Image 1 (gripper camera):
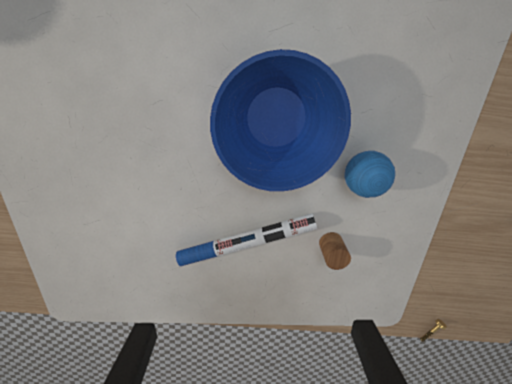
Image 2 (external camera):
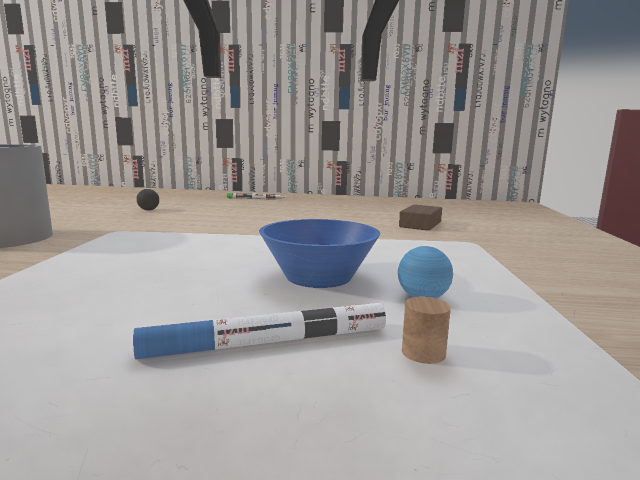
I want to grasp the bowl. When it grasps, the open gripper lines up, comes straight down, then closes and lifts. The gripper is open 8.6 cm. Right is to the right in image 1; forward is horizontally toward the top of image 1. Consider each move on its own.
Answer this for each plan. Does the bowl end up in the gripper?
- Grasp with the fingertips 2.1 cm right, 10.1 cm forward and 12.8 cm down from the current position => No
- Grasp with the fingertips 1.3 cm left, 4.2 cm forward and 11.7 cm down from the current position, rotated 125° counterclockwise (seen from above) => No
